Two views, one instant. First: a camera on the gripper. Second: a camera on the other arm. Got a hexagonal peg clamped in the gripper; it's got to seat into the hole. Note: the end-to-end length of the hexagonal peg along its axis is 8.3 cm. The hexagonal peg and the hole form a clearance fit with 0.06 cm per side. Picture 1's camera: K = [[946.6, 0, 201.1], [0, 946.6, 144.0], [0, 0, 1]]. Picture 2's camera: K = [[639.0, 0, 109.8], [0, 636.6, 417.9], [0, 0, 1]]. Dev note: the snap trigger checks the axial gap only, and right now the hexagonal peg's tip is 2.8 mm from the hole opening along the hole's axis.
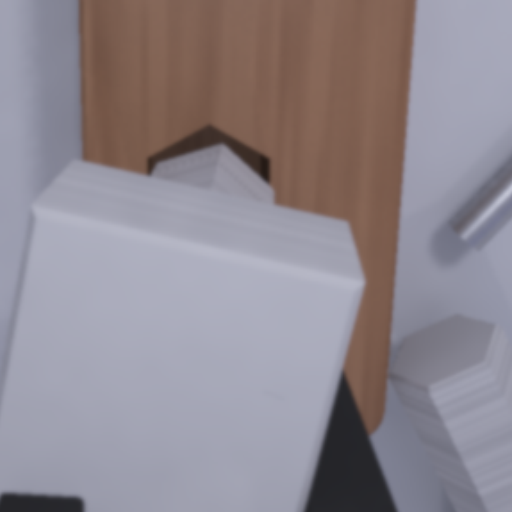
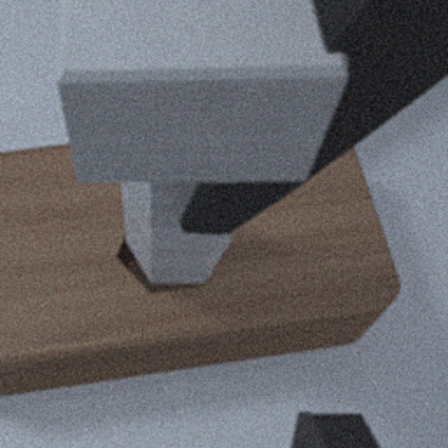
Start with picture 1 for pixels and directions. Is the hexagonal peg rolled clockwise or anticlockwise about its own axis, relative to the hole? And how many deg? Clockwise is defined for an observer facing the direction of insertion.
Clockwise, 11 degrees
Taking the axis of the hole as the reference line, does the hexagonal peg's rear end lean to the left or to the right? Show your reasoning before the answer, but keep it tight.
Leading end at (208, 207)
50 mm back along its center line: (186, 297)
If it were straight, that would be at (216, 325)
The difference has a component of 27.4 px to the left
At about 6.73 px/mm, that's 27.4 / 6.73 = 4.1 mm
Its rear end leans asin(4.1 / 50) = 5° that way, so its leading end points to the right
=> Left
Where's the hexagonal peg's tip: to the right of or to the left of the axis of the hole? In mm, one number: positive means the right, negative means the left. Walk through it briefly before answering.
Leading end at (208, 207), hole at (208, 191)
Gap along the axis ≈ 2.8 mm
Pushed straight in, it lands at (207, 202)
Its miss has a component of 1.3 px to the left
Scale that way ≈ 4.95 px/mm
Offset = 1.3 / 4.95 = 0.3 mm
=> -0.3
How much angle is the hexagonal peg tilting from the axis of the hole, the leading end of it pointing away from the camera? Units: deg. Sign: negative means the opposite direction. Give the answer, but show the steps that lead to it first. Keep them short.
Leading end at (208, 207)
50 mm back along its center line: (186, 297)
If it were straight, that would be at (216, 325)
The difference has a component of 29.2 px nearer to the camera
At about 6.11 px/mm, that's 29.2 / 6.11 = 4.8 mm
Its rear end leans asin(4.8 / 50) = 6° that way, so its leading end points further from the camera
=> 6
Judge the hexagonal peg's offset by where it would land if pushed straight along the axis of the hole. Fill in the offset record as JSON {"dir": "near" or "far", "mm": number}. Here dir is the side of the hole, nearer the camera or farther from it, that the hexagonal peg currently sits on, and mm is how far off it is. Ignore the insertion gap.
{"dir": "far", "mm": 2.3}
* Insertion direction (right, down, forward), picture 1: [-0.02, -0.29, 0.96]
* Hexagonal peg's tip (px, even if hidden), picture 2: (178, 242)
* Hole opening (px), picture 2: (168, 249)
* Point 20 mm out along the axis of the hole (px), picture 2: (176, 202)
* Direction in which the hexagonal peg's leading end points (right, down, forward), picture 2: [0.07, 0.20, 0.98]
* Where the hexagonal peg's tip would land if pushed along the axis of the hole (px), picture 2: (176, 248)
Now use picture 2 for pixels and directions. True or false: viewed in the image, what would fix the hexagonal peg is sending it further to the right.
False
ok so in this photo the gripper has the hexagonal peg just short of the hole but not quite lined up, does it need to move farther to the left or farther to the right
farther to the left
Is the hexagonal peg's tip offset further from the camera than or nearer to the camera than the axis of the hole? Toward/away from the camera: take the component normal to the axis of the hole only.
Further
